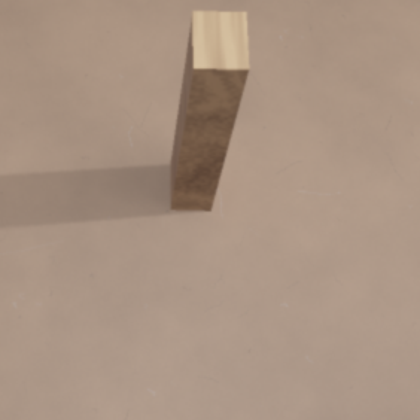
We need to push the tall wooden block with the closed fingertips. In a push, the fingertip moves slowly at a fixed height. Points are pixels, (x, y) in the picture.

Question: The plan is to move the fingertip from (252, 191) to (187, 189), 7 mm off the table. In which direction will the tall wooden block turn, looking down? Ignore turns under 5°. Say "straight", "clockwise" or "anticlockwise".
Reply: clockwise
